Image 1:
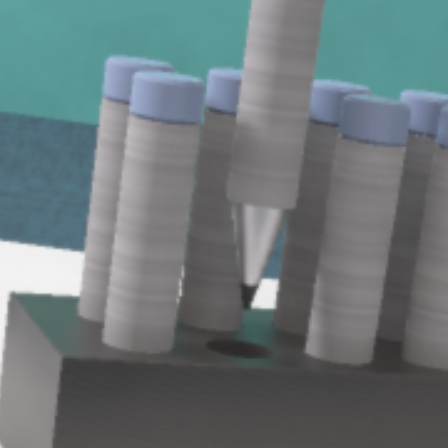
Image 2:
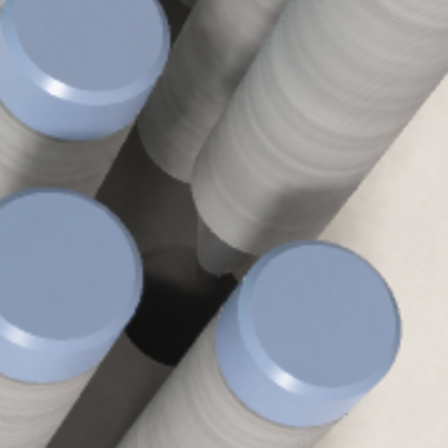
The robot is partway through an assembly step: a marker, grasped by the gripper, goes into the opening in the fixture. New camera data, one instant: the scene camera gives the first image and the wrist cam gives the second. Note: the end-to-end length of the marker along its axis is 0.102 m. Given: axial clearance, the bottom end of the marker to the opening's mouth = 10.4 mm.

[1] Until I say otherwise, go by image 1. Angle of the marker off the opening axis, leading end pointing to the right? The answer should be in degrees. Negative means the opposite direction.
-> 0
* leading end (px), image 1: (246, 309)
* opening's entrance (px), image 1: (240, 349)
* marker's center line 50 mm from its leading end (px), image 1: (273, 108)
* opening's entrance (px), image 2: (181, 305)
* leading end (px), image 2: (202, 275)
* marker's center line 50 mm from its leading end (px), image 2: (323, 101)
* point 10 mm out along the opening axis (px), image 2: (201, 277)
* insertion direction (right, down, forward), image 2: [-0.37, 0.39, 0.84]
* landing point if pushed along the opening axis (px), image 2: (182, 305)
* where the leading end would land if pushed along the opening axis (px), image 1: (240, 349)
